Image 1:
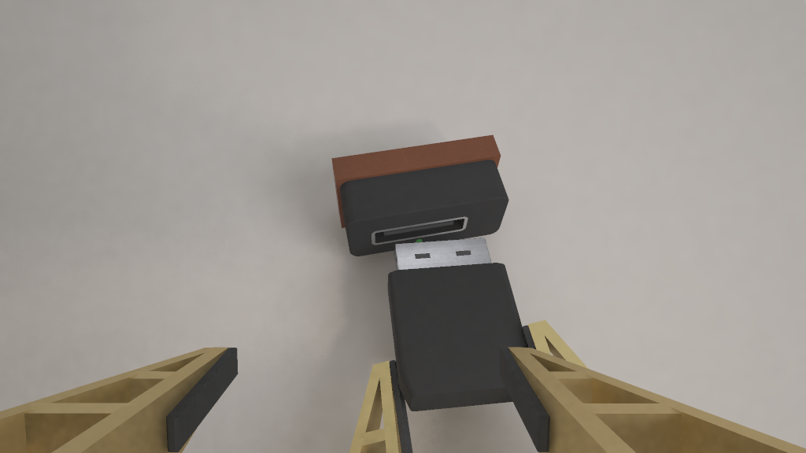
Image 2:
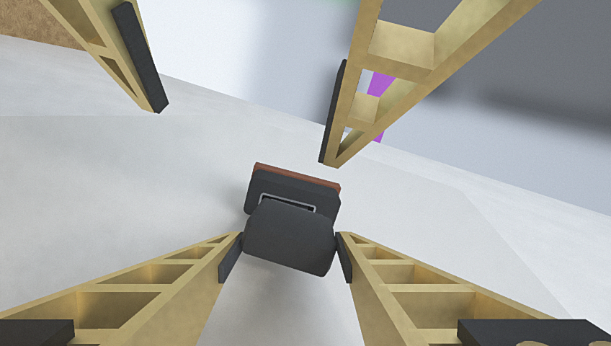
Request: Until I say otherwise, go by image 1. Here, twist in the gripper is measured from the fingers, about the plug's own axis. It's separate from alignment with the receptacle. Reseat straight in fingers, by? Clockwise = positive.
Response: -18°
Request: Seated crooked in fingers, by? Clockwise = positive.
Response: +18°
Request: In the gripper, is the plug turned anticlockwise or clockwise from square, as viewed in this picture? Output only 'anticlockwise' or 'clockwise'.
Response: clockwise
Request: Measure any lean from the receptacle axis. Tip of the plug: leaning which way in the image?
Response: Right
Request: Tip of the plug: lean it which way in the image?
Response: Left
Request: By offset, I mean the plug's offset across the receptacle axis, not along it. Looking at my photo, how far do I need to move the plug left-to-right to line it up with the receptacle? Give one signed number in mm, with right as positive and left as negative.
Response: -4.3 mm
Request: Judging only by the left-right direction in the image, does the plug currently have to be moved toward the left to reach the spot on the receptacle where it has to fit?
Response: Yes
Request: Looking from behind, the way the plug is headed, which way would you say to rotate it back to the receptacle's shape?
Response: Counterclockwise.
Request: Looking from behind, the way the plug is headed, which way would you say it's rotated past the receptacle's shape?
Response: Clockwise.
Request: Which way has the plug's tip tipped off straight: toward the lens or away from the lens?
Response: Away from the lens, by 9°.
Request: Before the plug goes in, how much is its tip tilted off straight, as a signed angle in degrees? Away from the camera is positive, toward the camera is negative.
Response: +9°
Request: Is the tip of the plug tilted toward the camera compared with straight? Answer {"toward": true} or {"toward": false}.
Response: {"toward": false}
